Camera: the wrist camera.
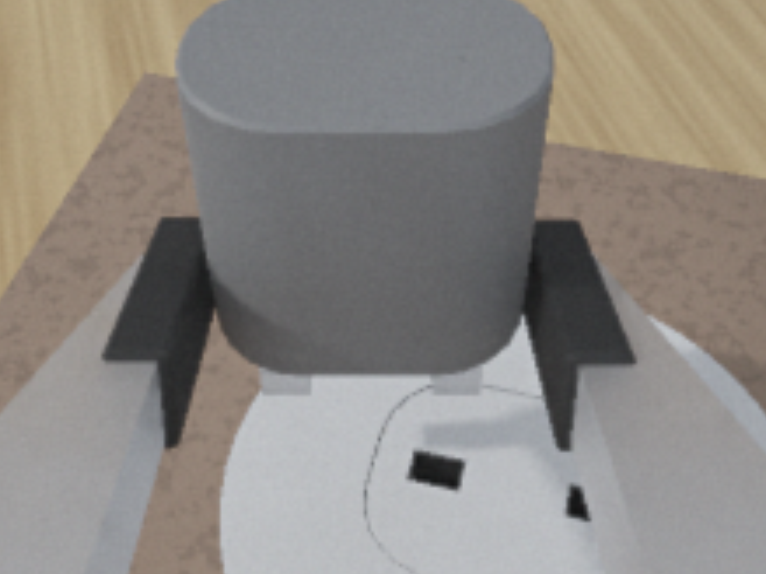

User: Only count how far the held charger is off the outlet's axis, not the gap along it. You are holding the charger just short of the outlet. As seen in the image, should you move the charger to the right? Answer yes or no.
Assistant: Yes
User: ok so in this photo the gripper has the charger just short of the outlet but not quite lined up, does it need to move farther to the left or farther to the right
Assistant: farther to the right
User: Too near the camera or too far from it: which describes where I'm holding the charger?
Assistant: Too far from it.
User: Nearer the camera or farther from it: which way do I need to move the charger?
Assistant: Nearer the camera.
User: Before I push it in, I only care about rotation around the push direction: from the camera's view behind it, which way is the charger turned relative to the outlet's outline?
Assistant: Counterclockwise
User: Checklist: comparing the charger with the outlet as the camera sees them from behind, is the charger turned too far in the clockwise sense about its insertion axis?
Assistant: No
